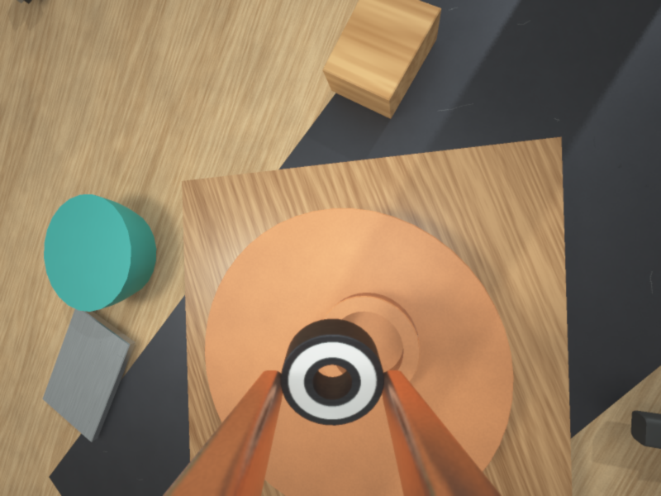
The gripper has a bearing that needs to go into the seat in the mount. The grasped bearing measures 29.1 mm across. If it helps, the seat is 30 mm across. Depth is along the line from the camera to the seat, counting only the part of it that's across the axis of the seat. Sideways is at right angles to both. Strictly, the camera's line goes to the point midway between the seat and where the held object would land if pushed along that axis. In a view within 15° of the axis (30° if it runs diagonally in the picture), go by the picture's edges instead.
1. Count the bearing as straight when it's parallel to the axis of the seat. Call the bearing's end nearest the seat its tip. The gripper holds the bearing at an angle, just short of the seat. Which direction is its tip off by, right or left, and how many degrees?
Left, 18 degrees
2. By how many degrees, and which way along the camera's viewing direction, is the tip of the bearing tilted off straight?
5° toward the camera
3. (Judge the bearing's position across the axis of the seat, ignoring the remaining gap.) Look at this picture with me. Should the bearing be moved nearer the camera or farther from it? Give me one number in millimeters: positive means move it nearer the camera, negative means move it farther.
-1.4 mm
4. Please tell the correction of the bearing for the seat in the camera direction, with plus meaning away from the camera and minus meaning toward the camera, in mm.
+1.4 mm
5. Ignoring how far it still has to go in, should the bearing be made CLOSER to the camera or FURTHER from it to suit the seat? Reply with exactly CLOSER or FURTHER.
FURTHER
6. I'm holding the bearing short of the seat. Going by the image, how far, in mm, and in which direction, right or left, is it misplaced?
8.2 mm, left
